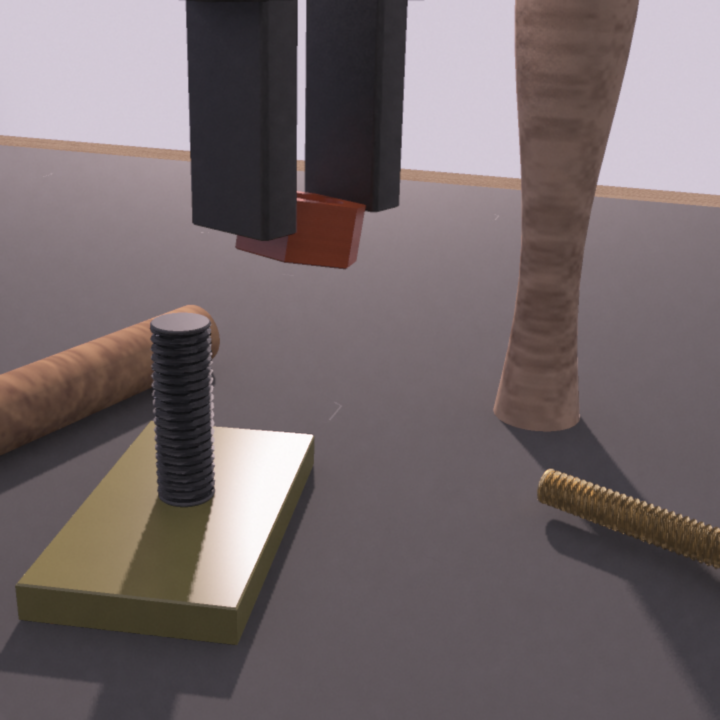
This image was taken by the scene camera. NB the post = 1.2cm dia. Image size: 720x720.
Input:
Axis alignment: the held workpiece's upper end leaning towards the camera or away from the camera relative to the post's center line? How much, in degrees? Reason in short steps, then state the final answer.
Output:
If it were straight, the held workpiece would be seen about 75° from end-on
It's seen about 82° from end-on
Its upper end leans 82 - 75 = 7° away from the camera, so its bottom points towards the camera
Answer: Away, 7°
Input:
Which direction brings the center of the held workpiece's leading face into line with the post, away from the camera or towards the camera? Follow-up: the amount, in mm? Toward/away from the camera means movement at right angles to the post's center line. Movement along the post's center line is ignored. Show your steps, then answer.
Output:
Bottom at (297, 256), post at (180, 321)
Gap along the axis ≈ 17.8 mm
Pushed straight on, it lands at (296, 353)
Its miss has a component of 33.4 px towards the camera
Scale that way ≈ 1.83 px/mm
Offset = 33.4 / 1.83 = 18.3 mm
Answer: Away, 18.3 mm
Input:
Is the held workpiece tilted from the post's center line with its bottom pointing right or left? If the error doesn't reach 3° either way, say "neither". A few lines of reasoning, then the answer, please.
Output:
Bottom at (297, 256)
10 mm back along its center line: (306, 197)
If it were straight, that would be at (297, 198)
The difference has a component of 9.1 px right
At about 5.93 px/mm, that's 9.1 / 5.93 = 1.5 mm
Its upper end leans asin(1.5 / 10) = 9° that way, so its bottom points left
Answer: Left
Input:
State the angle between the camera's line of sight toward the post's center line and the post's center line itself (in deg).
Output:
71°
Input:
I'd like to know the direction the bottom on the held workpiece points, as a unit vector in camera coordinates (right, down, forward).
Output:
[-0.17, 0.96, 0.22]
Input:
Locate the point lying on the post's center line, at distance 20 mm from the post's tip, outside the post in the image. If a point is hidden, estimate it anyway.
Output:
(176, 218)
